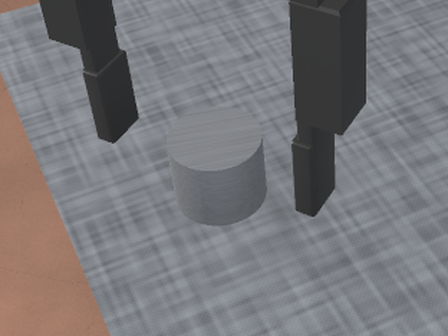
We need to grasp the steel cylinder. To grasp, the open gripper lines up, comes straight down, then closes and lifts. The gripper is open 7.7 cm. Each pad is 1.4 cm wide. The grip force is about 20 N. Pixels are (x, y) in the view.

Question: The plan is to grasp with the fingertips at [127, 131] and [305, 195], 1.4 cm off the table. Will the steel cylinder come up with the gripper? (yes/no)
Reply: yes
